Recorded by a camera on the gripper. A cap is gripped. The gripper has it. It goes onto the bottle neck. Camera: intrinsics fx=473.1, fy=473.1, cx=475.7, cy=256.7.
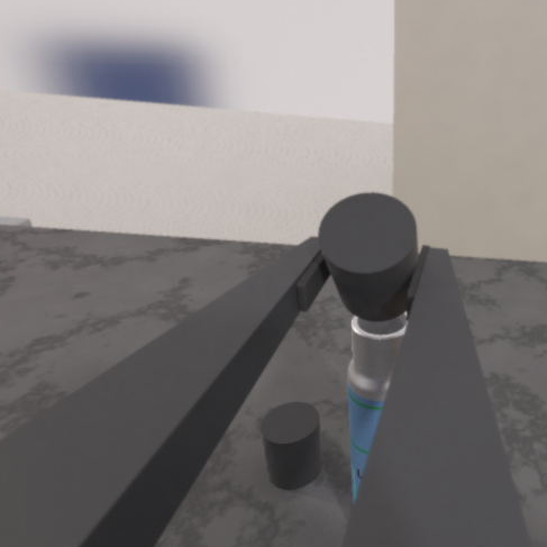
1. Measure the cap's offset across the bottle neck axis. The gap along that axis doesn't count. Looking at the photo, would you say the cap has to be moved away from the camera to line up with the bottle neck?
Yes

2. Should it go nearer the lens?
No

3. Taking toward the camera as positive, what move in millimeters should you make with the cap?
-2.2 mm

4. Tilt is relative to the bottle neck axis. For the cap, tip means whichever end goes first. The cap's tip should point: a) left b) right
a

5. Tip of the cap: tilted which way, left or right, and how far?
5.5° to the right

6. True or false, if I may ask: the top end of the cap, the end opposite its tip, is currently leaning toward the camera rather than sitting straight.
True

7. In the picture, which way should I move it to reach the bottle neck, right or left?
right

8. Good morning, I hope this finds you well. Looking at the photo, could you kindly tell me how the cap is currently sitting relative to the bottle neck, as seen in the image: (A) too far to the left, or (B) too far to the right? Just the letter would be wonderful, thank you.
A

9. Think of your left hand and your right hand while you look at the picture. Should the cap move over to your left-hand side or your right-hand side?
It should move over to the right-hand side.
